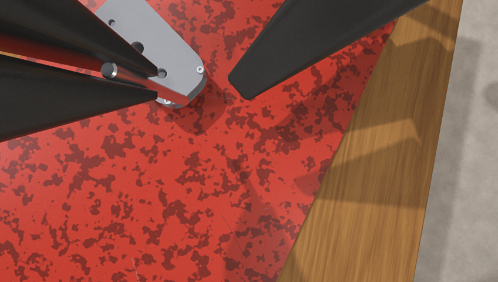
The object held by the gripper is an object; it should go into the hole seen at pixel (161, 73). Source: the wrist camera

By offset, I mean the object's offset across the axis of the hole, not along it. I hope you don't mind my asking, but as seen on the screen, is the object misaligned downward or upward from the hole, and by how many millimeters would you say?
Downward, 19.9 mm
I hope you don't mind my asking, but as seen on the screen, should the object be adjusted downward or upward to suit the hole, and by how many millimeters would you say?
Upward, 19.9 mm
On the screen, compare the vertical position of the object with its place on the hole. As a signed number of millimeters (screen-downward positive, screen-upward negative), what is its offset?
+19.9 mm
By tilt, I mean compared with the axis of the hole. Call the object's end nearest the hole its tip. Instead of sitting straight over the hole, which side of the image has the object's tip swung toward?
Right
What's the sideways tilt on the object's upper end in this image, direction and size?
Left, 12°
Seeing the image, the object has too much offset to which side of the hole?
The right
